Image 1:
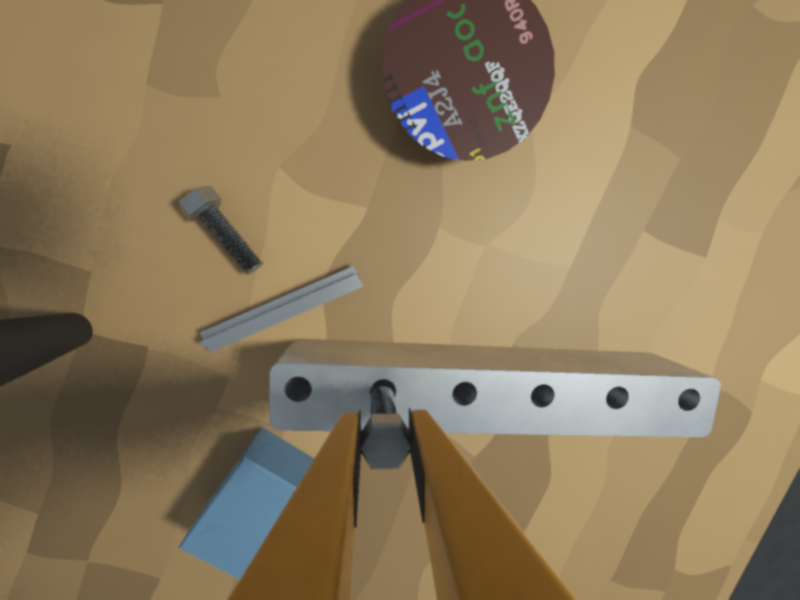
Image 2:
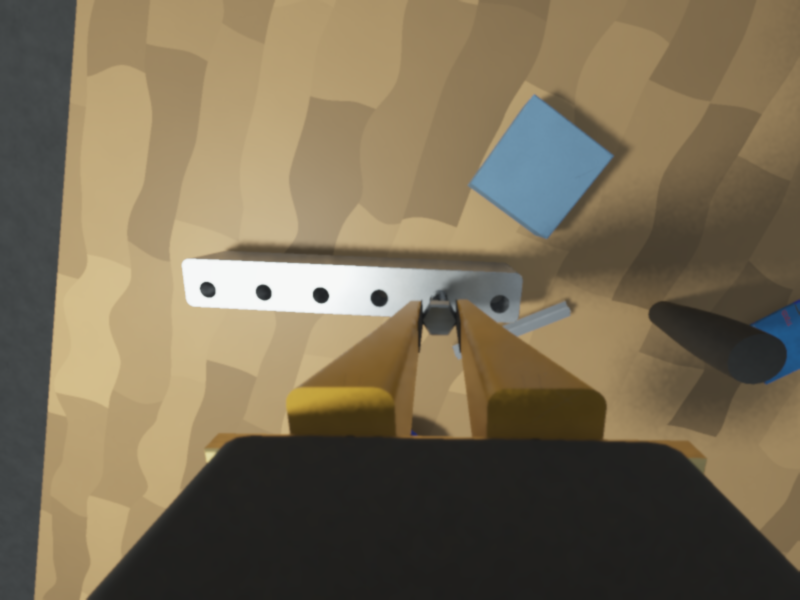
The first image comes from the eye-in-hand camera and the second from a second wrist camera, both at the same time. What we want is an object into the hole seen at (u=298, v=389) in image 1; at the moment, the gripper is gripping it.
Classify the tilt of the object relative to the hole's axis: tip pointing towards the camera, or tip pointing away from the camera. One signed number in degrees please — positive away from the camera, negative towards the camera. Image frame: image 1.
+1

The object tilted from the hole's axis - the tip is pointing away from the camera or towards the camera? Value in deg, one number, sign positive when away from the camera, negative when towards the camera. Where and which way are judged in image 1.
+1

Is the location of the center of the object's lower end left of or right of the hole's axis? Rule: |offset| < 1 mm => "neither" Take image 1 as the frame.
Right

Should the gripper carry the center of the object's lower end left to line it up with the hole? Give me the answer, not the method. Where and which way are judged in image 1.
Yes
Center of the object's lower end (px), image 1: (382, 396)
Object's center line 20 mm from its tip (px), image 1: (383, 417)
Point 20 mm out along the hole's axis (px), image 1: (286, 410)
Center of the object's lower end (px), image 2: (439, 297)
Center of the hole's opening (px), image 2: (499, 304)
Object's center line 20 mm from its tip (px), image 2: (439, 307)
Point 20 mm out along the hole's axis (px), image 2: (505, 314)
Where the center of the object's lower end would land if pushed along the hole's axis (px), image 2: (439, 297)
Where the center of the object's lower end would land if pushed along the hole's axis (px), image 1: (382, 396)
